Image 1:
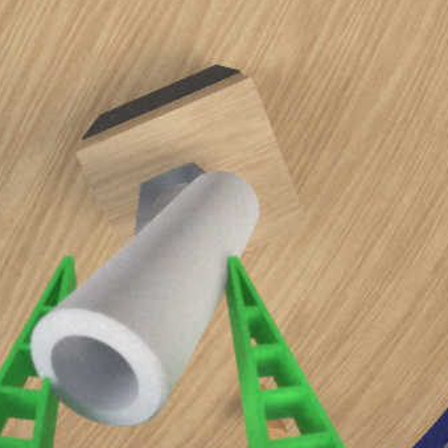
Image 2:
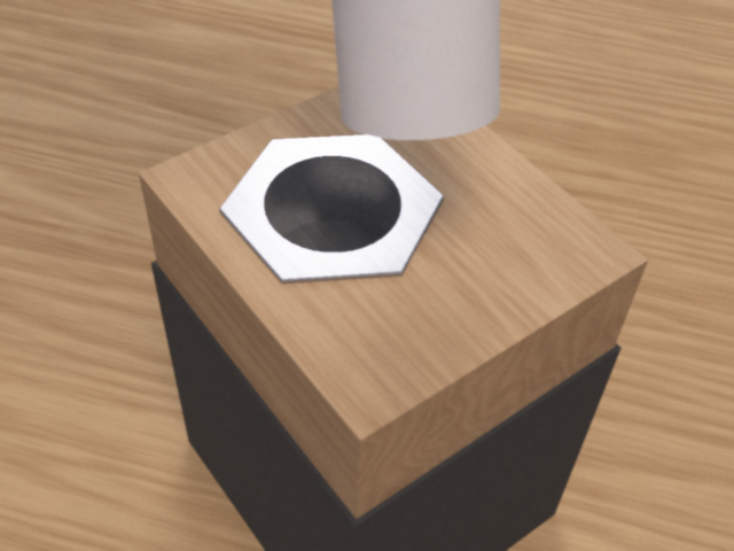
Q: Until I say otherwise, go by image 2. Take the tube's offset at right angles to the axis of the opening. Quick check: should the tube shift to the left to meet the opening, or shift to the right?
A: It should shift to the left.
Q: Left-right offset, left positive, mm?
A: -17 mm
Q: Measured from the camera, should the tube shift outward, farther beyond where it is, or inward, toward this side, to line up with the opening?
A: Outward
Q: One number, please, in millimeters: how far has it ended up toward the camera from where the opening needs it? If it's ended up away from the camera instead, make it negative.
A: +7 mm
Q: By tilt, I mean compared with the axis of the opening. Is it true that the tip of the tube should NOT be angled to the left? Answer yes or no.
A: no
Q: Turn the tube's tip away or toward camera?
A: away
